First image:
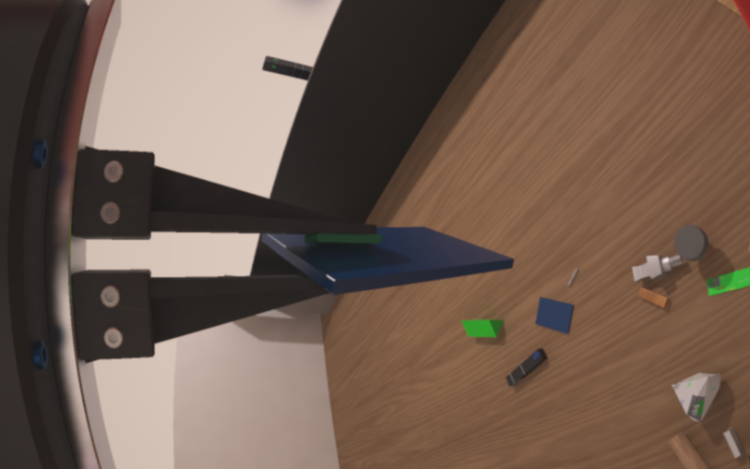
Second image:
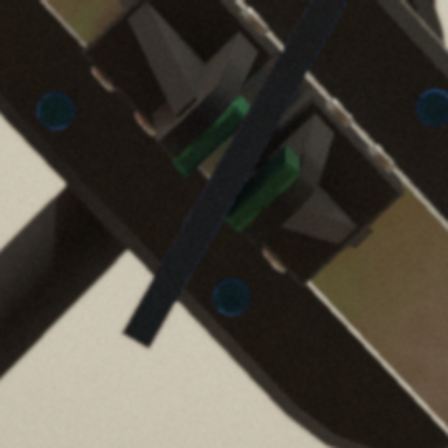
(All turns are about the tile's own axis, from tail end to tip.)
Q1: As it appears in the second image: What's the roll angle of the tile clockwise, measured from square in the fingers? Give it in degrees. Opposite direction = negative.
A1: -17
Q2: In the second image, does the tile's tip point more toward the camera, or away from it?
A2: toward
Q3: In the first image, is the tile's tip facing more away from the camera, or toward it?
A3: away
